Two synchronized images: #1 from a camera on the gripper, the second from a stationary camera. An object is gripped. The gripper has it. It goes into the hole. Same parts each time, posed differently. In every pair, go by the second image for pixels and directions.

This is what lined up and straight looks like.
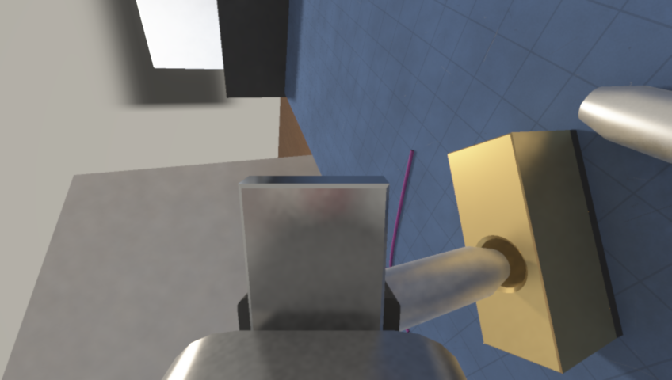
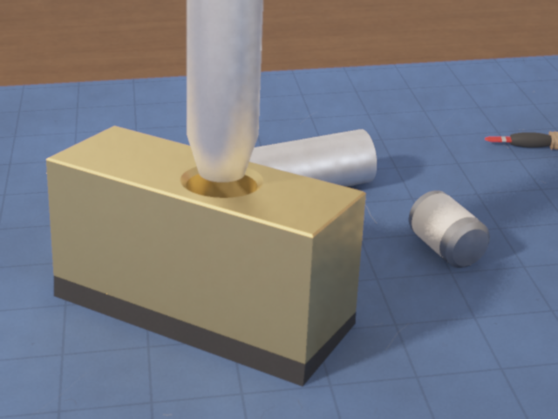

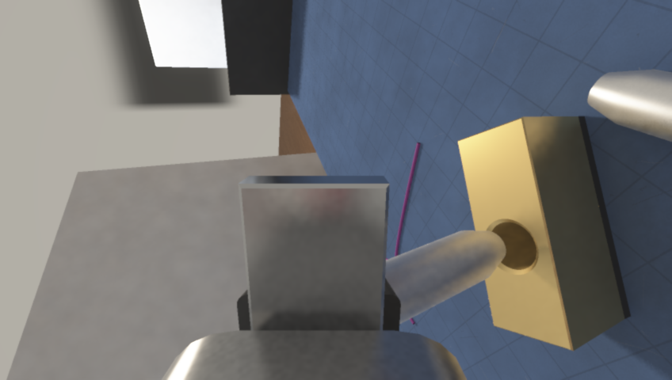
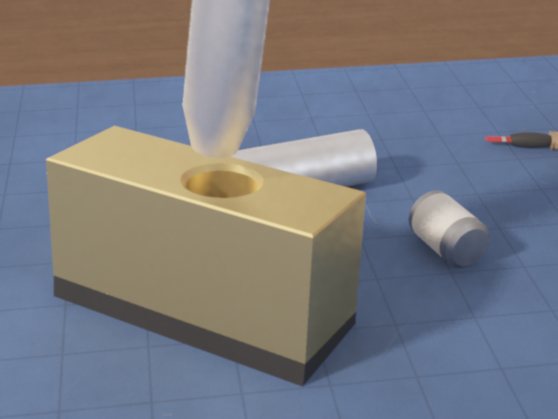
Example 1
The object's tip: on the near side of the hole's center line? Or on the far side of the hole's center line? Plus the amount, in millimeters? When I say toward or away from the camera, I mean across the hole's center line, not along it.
Far side, 0.4 mm
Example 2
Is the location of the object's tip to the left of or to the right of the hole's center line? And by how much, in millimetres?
Left, 2.7 mm
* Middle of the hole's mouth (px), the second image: x=221, y=180

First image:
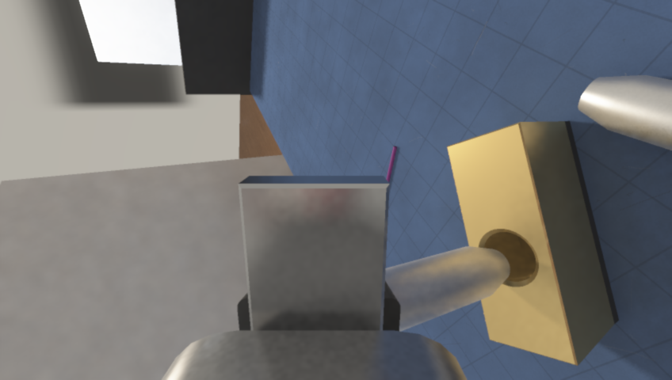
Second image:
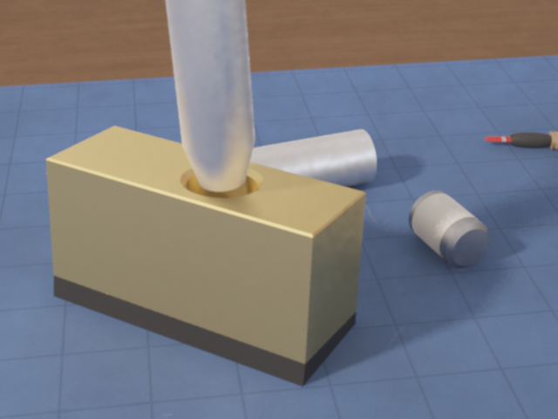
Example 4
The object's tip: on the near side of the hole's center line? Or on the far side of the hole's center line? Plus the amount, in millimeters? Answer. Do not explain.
Near side, 5.9 mm
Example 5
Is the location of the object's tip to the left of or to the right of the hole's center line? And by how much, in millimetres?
Right, 0.2 mm
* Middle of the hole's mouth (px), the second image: x=221, y=180

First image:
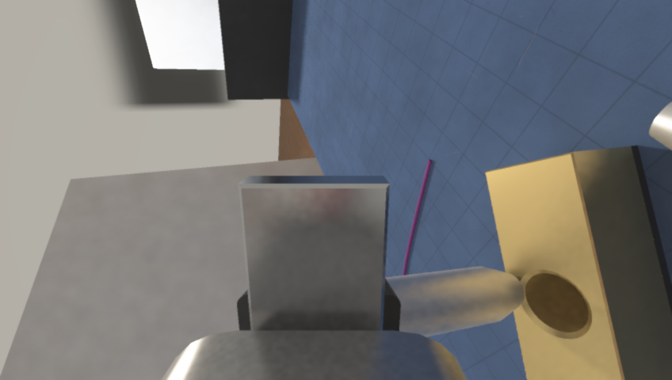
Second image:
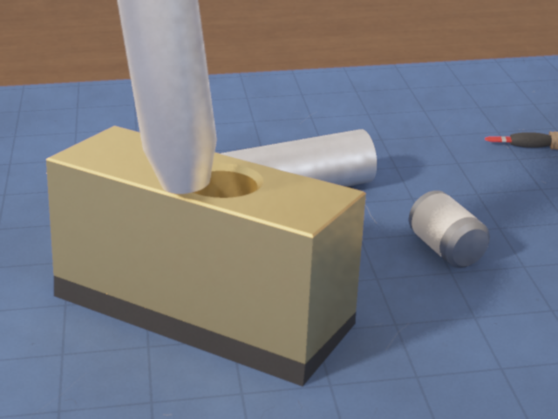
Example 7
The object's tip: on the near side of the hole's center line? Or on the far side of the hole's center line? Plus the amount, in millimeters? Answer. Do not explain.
Near side, 11.5 mm
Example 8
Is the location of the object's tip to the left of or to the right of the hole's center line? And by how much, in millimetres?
Left, 12.2 mm
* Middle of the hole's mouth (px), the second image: x=221, y=180

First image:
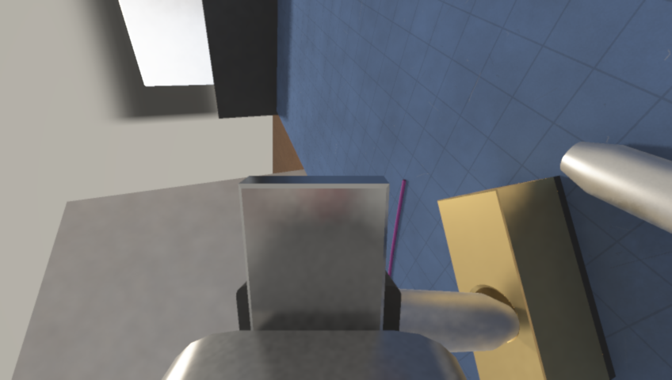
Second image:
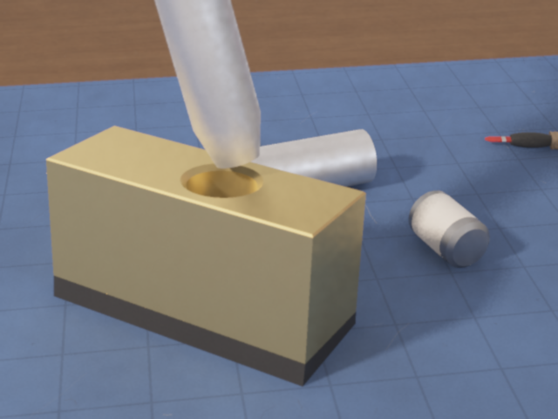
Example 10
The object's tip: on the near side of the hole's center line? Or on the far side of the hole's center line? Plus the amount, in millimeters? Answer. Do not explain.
Far side, 7.9 mm
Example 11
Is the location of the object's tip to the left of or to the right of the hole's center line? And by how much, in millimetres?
Right, 5.5 mm
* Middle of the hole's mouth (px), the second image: x=221, y=180
